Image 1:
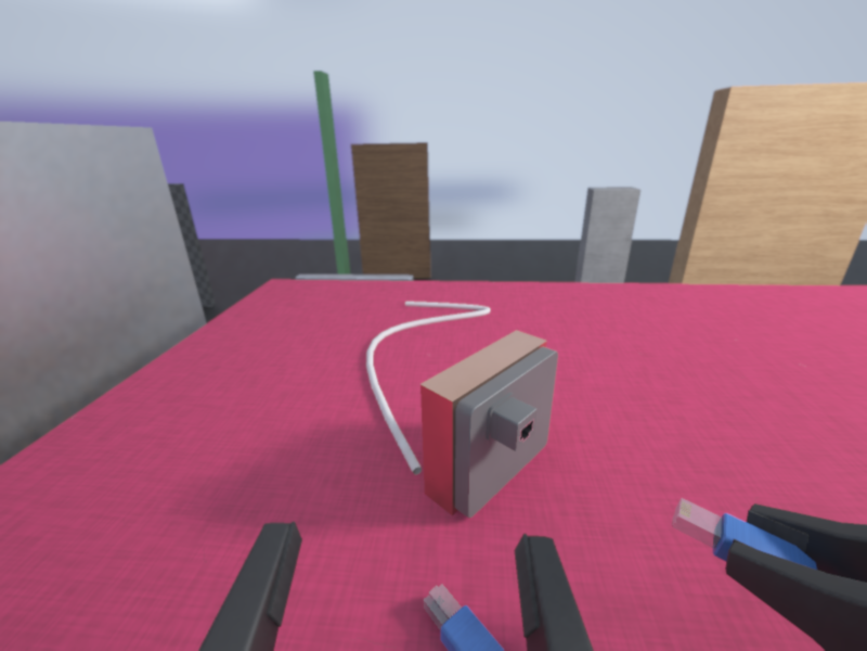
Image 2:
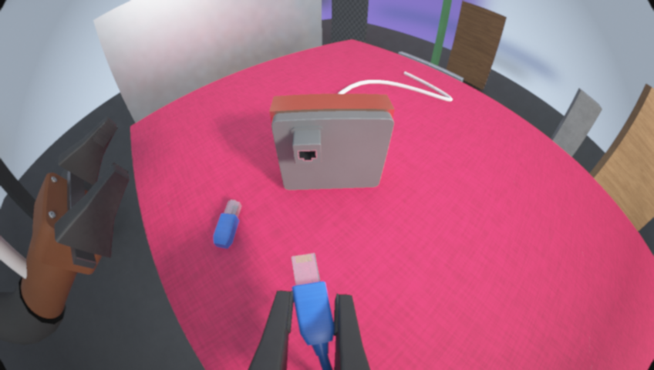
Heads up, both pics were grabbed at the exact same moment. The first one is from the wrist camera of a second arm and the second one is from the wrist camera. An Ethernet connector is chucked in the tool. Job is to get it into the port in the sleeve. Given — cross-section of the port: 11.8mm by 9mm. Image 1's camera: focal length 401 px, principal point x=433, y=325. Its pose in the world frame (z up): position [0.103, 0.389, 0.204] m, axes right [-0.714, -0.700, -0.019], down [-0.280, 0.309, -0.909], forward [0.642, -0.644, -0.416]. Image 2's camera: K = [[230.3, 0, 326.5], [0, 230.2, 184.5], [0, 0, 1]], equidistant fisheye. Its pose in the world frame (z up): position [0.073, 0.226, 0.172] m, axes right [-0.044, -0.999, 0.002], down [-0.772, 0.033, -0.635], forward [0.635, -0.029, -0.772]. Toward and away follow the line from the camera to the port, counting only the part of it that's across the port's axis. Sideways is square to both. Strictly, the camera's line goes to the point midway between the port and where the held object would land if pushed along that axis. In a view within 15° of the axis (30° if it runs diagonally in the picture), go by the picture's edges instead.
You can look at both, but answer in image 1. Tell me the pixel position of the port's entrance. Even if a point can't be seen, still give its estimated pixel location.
x=526, y=430

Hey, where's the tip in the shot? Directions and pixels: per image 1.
x=676, y=512

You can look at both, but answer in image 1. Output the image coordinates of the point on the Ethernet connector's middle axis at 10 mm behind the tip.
x=704, y=525

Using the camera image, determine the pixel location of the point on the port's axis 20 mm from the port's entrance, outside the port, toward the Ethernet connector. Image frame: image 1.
x=561, y=447

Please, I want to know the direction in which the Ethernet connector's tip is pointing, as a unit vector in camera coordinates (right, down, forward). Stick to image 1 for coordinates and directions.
[-0.81, -0.33, 0.49]

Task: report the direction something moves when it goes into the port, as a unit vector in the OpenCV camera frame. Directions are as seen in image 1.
[-0.71, -0.28, 0.64]

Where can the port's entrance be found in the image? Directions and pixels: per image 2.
x=307, y=154

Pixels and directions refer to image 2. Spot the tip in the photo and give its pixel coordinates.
x=303, y=256

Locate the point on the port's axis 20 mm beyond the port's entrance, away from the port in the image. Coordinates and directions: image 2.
x=306, y=176

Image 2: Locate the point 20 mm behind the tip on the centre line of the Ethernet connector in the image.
x=310, y=294

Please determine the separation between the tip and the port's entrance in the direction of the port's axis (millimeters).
73.1

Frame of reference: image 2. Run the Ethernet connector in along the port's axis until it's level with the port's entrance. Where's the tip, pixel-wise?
x=305, y=155

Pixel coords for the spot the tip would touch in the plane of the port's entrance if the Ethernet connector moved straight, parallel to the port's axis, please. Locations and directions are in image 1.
x=524, y=432

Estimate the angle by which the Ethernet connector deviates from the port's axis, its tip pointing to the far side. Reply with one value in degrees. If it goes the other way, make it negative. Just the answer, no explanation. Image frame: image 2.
-6

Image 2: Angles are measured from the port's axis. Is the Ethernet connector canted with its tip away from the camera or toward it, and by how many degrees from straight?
Tip toward the camera, 6°

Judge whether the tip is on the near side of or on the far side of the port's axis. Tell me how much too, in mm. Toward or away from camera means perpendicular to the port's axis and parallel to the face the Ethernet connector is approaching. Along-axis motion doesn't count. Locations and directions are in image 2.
0.7 mm to the far side

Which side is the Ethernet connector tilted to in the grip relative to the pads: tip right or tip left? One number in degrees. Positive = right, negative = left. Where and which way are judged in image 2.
-14

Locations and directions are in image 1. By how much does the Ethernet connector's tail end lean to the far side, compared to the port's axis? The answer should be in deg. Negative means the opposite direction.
11
